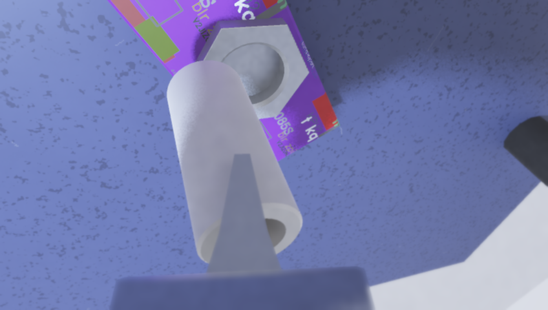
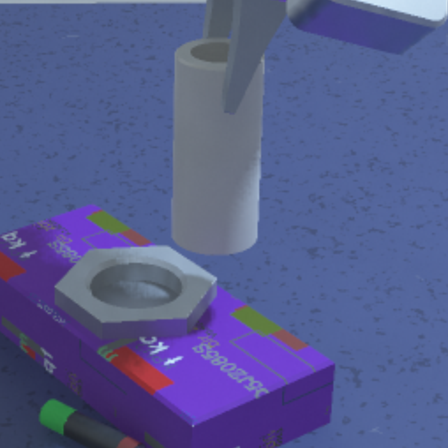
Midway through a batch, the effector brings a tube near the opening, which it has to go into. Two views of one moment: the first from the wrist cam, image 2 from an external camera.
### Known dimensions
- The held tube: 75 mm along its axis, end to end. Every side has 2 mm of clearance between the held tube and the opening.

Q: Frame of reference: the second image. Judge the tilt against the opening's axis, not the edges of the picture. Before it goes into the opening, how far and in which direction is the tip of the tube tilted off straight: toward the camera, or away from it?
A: 2° toward the camera
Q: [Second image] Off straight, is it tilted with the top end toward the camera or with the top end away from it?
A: Top away
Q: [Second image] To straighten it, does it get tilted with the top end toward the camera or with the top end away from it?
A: Top toward
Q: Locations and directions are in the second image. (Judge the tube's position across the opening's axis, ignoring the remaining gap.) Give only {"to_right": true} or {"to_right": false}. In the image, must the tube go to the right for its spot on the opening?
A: {"to_right": false}
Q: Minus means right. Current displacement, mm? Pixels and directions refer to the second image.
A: -30 mm
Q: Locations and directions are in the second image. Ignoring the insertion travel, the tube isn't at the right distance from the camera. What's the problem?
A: It's too close to the camera.
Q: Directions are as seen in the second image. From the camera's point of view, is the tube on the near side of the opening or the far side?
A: The near side.
